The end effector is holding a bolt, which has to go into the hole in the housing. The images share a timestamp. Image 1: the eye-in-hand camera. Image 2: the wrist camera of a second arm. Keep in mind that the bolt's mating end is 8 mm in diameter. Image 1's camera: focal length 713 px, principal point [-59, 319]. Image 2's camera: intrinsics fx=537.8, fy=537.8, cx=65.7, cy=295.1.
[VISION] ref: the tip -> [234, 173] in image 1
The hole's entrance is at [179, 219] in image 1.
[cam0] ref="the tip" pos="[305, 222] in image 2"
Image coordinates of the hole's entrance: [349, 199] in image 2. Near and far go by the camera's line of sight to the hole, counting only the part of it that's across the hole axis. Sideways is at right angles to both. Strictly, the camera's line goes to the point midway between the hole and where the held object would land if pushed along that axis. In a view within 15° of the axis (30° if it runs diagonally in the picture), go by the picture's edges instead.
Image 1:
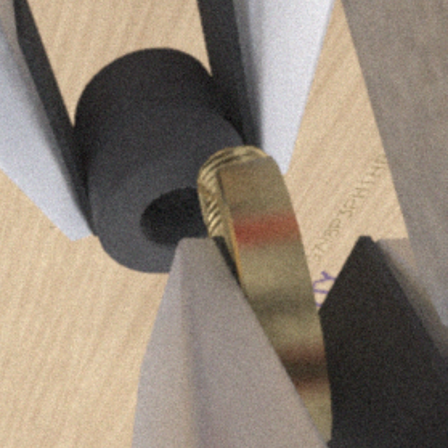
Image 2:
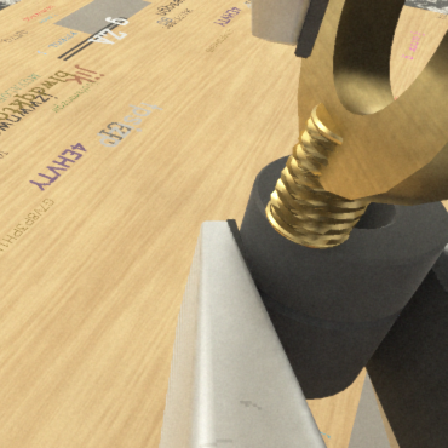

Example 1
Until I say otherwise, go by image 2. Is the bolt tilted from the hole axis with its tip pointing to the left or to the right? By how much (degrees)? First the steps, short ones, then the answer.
Tip at [305, 222]
10 mm back along its center line: [358, 128]
If it were straight, that would be at [344, 125]
The difference has a component of 13.4 px to the right
At about 13.26 px/mm, that's 13.4 / 13.26 = 1.0 mm
Its rear end leans asin(1.0 / 10) = 6° that way, so its tip points to the left
Answer: left, 6 degrees

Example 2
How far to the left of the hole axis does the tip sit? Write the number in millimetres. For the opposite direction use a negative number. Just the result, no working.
2.9

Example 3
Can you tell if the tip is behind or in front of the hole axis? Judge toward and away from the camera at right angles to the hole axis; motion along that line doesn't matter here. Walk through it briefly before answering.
Image 2: tip at [305, 222], hole at [349, 199]
Image 1: tip at [234, 173], hole at [179, 219]
Let g be the gap along the axis, d the offset away from image 2's camera, and s the offset to the right in image 2
s ≈ -2.9 mm
In image 2 it looks -3.2 mm out along the axis: 0.85 g + 0.52 d + 0.01 s = -3.2
In image 1 it looks 6.9 mm across the axis (right is positive): -0.55 d - 0.83 s = 6.9
Solving: g = 1.3 mm, d = -8.2 mm
Answer: in front
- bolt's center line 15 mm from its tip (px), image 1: [259, 271]
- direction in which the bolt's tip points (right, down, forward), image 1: [0.10, -0.76, 0.64]
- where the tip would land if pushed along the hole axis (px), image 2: [301, 232]
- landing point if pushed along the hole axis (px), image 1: [230, 166]

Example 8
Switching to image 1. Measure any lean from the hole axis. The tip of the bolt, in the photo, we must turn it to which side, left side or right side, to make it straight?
left

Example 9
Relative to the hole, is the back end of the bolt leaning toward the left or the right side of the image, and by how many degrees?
Toward the left side, 6 degrees
